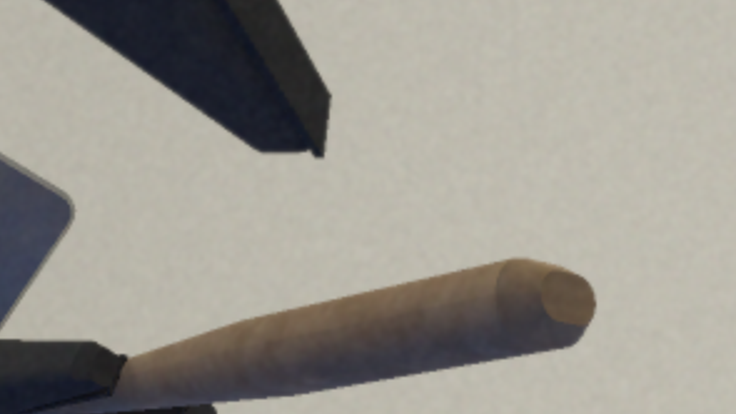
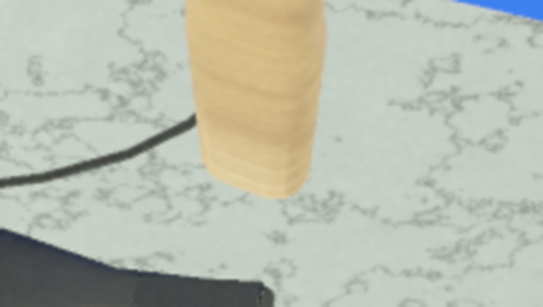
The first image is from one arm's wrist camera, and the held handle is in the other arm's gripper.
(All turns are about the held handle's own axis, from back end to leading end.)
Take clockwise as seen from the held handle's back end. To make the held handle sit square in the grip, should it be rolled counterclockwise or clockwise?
Counterclockwise
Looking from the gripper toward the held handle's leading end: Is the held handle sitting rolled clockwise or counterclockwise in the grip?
Clockwise
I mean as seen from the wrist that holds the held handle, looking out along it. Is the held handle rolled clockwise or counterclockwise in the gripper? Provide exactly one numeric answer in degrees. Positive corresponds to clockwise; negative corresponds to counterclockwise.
+21
